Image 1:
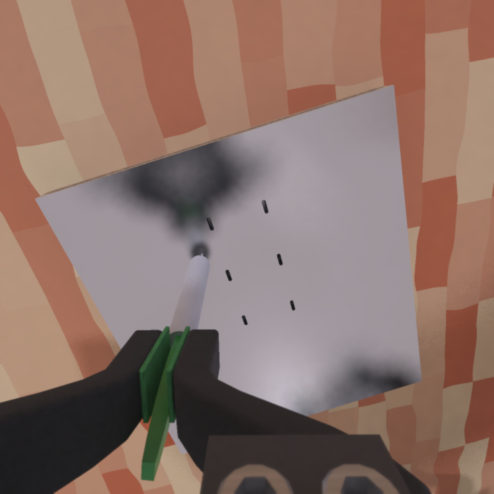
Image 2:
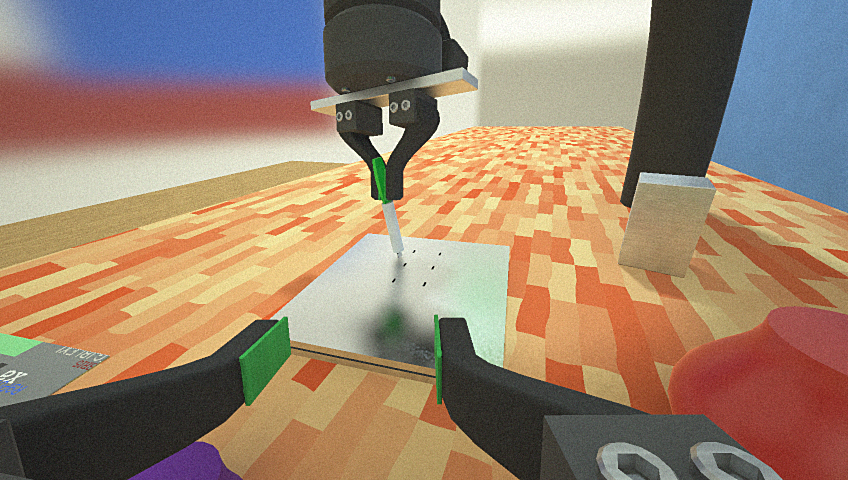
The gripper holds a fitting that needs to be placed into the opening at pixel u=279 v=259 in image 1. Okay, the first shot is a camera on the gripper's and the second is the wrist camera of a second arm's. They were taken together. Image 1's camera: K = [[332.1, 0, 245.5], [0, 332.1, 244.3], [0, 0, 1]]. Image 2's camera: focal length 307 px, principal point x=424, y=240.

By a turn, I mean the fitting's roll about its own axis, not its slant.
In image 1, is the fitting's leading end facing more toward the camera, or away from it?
Away

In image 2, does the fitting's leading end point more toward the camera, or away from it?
Away

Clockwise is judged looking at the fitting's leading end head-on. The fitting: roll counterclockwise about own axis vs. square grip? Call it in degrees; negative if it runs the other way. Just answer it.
11

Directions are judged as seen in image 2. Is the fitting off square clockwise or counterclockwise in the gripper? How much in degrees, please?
11° clockwise

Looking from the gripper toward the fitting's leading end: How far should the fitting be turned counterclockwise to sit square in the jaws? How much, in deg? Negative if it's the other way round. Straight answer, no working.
11
